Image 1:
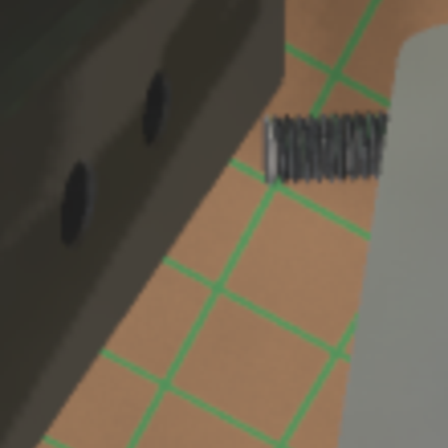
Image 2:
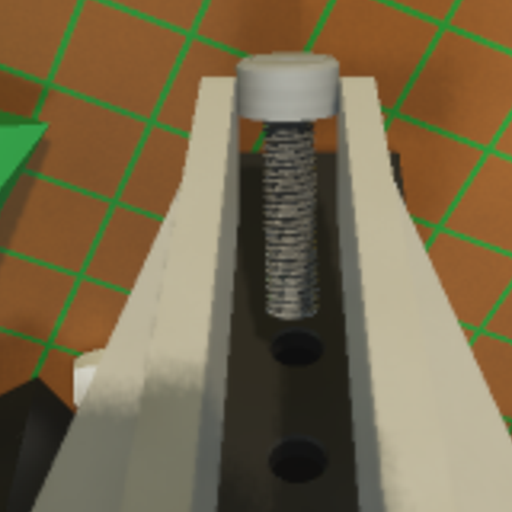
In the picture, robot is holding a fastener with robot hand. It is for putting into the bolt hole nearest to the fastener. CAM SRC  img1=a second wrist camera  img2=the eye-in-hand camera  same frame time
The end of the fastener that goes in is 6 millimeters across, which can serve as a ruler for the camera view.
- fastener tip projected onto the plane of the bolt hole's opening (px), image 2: (292, 382)
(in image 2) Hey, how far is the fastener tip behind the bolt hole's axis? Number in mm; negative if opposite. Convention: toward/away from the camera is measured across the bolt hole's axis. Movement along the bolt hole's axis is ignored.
-6.3
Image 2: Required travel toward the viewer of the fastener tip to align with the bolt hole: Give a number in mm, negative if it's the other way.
-6.3
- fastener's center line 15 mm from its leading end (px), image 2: (290, 183)
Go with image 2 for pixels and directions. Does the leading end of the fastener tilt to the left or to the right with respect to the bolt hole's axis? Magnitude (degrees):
right, 1 degree
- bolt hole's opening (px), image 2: (296, 346)
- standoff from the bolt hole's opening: 11.1 mm
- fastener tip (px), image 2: (292, 310)
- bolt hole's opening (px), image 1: (157, 108)
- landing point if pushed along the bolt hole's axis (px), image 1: (132, 133)
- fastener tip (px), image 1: (265, 150)
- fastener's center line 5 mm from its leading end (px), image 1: (326, 147)
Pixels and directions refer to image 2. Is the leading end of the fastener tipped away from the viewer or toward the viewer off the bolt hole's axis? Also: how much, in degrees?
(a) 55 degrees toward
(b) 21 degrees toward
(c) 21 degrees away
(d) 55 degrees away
b
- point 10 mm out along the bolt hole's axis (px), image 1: (271, 123)
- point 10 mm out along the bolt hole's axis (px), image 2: (296, 283)
